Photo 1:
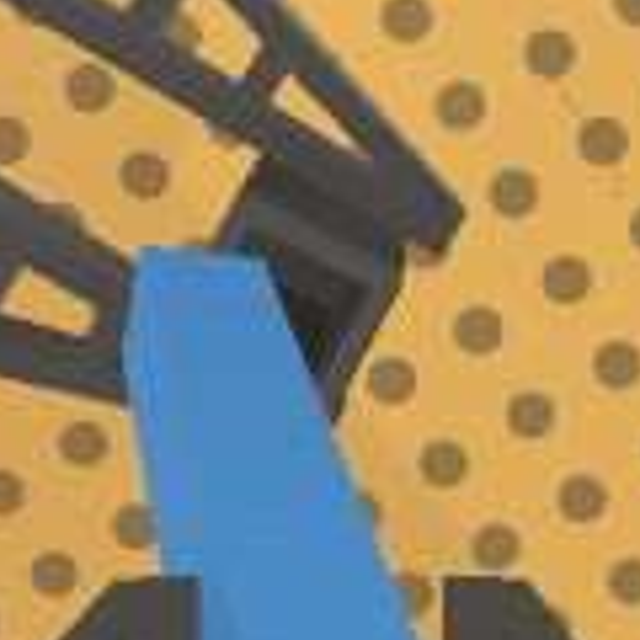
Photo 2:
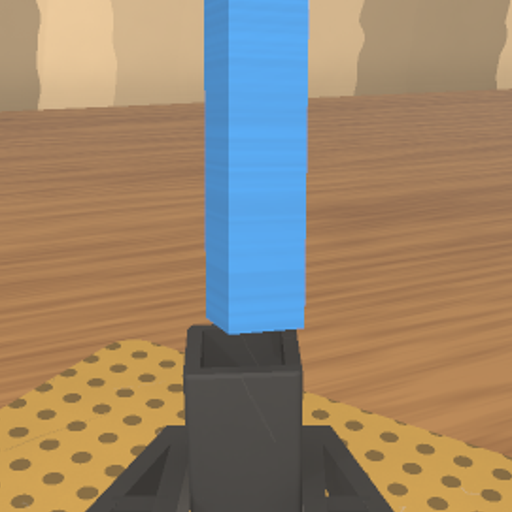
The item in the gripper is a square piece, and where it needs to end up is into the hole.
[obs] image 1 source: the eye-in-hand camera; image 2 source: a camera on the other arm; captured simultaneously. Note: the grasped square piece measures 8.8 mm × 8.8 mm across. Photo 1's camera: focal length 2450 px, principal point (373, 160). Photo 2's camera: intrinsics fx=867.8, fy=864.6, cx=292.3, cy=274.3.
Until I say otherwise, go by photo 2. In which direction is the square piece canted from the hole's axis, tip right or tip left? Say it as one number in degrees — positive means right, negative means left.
-1
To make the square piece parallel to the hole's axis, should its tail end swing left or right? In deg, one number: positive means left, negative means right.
1
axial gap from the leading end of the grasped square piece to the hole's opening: 6 mm
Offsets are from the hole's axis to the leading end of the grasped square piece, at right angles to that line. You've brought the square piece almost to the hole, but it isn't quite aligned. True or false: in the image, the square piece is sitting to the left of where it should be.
False
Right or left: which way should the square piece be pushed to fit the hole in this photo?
It should be pushed to the left.
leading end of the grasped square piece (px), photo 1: (192, 310)
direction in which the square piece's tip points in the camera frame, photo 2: [-0.01, 0.99, 0.17]
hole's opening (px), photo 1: (279, 315)
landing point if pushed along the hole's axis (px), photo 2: (254, 369)
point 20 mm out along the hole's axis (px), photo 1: (260, 371)
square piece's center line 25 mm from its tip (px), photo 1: (228, 433)
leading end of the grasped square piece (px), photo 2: (253, 322)
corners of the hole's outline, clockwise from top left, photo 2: (202, 329), (280, 327), (285, 365), (200, 367)
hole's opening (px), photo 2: (242, 346)
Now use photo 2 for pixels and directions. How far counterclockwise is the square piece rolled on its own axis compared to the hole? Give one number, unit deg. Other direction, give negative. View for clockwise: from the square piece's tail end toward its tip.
18
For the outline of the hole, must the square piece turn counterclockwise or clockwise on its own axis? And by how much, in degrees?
18° clockwise
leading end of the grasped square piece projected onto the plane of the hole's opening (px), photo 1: (200, 294)
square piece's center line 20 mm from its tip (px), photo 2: (254, 146)
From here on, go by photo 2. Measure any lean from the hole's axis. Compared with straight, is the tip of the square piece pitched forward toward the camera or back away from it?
The tip is pitched forward toward the camera.
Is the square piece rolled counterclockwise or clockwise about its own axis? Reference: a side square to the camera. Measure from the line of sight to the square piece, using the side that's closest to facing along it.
counterclockwise
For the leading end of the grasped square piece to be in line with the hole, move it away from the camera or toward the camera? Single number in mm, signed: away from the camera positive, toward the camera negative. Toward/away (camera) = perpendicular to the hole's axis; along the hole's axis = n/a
6
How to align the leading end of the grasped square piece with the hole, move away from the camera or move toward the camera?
away
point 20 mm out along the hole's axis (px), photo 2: (238, 191)
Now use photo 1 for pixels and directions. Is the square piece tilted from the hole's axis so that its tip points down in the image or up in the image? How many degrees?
7° up
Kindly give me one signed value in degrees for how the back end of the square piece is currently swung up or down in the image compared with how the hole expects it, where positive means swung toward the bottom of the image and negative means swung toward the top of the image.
+7°
